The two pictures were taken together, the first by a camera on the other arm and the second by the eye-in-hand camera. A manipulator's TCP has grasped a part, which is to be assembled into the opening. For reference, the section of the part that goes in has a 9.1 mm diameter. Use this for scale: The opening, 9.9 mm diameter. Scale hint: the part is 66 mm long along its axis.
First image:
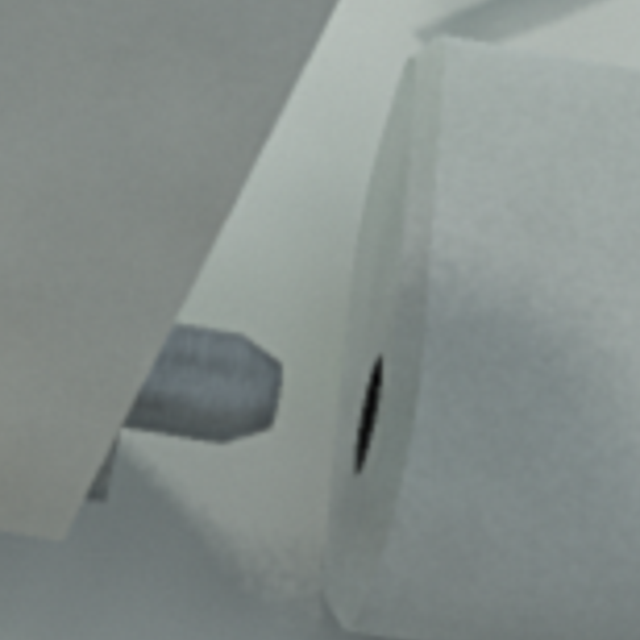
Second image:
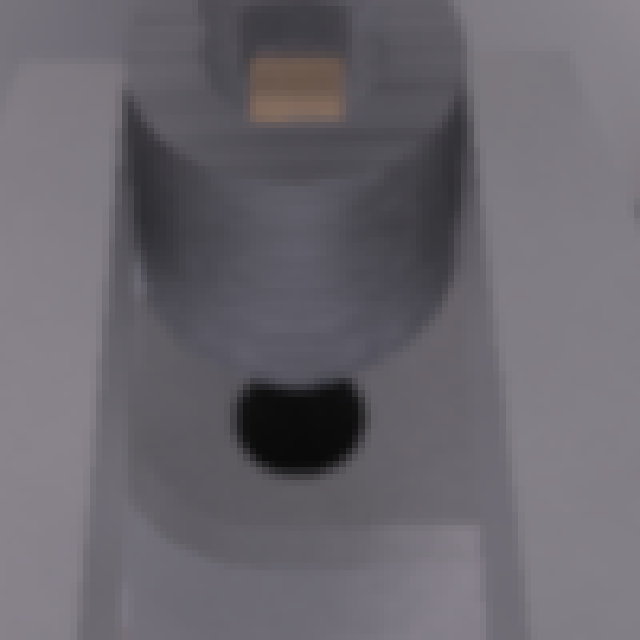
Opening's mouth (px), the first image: (368,415)
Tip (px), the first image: (276,396)
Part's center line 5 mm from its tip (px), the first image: (216,386)
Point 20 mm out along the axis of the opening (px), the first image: (127,373)
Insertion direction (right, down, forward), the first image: [0.99, 0.17, 0.00]
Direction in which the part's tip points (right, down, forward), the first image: [0.99, 0.17, 0.00]
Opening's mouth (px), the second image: (300,417)
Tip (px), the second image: (299,357)
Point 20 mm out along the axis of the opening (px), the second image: (299,242)
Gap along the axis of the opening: 0.0077 m
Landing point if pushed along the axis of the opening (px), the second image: (300,421)
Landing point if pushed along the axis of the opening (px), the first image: (369,413)
